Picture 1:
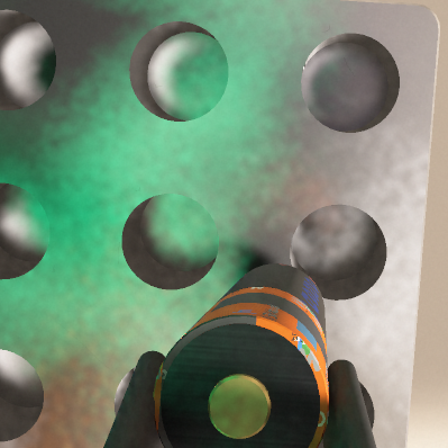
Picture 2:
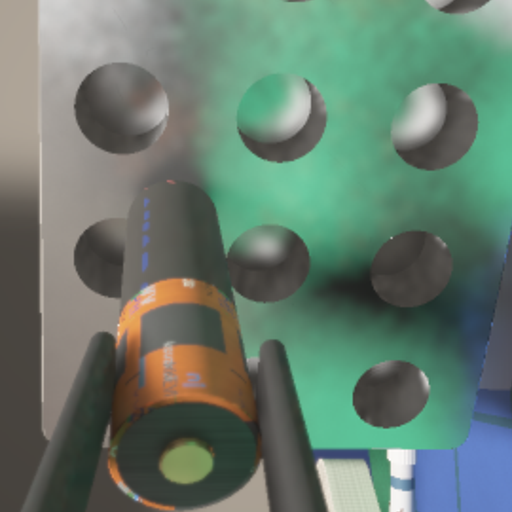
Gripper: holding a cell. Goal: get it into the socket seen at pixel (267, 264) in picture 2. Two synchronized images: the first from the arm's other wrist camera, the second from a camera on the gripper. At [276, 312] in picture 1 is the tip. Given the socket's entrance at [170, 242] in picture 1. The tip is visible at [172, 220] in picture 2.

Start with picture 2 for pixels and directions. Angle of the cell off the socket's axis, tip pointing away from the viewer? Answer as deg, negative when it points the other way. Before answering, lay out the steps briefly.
If it were straight, the cell would be seen about 20° from end-on
It's seen about 27° from end-on
Its back end leans 27 - 20 = 7° away from the viewer, so its tip points toward the viewer
Answer: -7
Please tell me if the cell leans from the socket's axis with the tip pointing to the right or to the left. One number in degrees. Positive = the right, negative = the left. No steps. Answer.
-1
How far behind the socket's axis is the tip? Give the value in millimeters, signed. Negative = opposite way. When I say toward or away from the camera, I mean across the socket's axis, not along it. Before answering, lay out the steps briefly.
Picture 2: tip at [172, 220], socket at [267, 264]
Picture 1: tip at [276, 312], socket at [170, 242]
Let g be the gap along the axis, d the offset away from picture 2's camera, and s the offset to the right in picture 2
s ≈ -21.1 mm
In picture 2 it looks -16.0 mm out along the axis: 0.43 g + 0.89 d + 0.14 s = -16.0
In picture 1 it looks -4.6 mm out along the axis: 0.24 g - 0.59 d + 0.77 s = -4.6
Solving: g = 5.7 mm, d = -17.4 mm
Answer: -17.4
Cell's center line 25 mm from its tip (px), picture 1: [267, 334]
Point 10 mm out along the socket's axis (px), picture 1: [162, 250]
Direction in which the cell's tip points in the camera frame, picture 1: [0.03, 0.03, 1.00]
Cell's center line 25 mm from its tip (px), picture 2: [176, 278]
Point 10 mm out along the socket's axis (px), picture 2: [273, 281]
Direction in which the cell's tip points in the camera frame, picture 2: [-0.11, -0.39, 0.91]
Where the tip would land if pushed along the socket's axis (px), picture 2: [173, 212]
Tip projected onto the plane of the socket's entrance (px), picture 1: [276, 305]
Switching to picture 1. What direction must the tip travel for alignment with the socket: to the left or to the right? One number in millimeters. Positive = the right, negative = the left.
-23.4
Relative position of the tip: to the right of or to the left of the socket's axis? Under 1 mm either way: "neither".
Right
